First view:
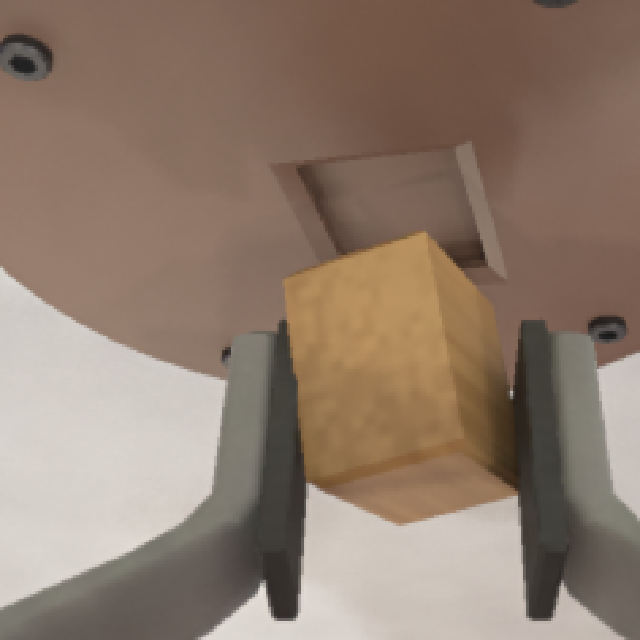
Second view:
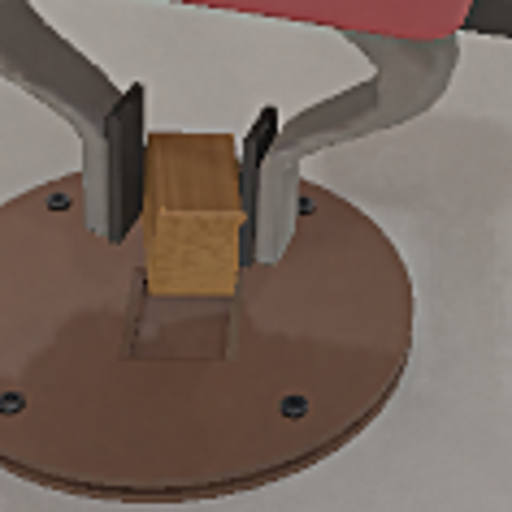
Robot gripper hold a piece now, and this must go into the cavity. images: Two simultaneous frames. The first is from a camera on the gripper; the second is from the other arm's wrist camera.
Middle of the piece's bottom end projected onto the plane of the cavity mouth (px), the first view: (396, 205)
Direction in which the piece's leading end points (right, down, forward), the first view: [-0.15, -0.88, 0.45]
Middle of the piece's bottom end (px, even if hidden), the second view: (186, 256)
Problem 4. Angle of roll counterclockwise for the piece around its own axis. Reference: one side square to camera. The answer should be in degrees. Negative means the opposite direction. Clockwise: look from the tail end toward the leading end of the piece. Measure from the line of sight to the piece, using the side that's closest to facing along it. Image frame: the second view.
11
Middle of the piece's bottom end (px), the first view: (392, 286)
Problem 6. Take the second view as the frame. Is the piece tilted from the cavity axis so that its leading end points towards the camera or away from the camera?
Away
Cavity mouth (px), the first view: (397, 227)
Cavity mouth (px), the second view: (183, 313)
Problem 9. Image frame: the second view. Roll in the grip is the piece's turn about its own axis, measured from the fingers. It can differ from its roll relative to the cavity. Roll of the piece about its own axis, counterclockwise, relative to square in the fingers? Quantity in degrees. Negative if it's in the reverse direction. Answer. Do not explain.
22
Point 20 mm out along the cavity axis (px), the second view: (175, 223)
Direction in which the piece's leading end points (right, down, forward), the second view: [-0.18, 0.58, 0.79]
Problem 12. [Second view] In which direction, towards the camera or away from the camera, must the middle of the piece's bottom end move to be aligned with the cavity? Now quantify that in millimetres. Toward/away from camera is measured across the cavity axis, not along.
4 mm towards
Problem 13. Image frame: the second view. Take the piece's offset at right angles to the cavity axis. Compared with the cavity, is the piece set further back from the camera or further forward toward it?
Further back
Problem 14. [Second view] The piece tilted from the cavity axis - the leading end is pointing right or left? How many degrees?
8° left
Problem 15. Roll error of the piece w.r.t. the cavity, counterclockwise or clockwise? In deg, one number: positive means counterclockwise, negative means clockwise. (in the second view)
10
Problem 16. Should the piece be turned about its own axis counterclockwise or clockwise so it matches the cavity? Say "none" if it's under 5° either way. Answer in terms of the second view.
Clockwise
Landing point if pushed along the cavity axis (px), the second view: (189, 299)
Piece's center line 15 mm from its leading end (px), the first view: (416, 429)
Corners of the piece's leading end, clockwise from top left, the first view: (293, 272), (419, 230), (481, 298), (370, 333)
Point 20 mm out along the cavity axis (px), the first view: (388, 396)
